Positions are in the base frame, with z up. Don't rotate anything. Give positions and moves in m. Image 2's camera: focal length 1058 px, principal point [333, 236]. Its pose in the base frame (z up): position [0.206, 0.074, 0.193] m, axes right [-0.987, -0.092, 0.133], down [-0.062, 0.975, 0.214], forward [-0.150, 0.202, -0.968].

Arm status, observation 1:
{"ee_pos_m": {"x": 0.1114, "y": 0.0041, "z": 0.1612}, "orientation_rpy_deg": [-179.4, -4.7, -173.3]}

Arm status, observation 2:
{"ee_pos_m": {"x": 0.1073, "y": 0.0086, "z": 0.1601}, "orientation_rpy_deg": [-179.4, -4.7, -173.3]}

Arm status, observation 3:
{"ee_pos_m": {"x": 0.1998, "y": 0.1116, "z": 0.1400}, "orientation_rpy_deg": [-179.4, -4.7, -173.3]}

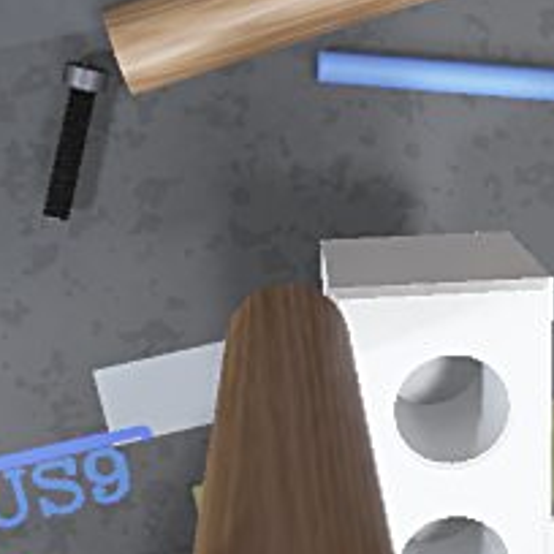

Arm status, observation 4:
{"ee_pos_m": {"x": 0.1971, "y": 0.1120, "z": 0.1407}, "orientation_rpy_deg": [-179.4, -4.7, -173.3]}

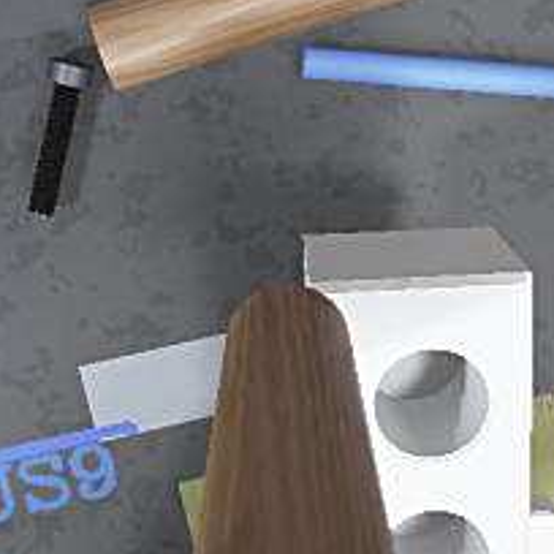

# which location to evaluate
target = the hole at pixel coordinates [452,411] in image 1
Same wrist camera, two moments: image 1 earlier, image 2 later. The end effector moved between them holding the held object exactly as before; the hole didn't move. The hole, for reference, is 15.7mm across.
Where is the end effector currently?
{"x": 0.1971, "y": 0.1120, "z": 0.1407}
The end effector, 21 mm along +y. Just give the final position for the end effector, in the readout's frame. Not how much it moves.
{"x": 0.1971, "y": 0.1330, "z": 0.1407}
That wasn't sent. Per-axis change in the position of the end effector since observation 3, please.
{"x": -0.0027, "y": 0.0004, "z": 0.0007}
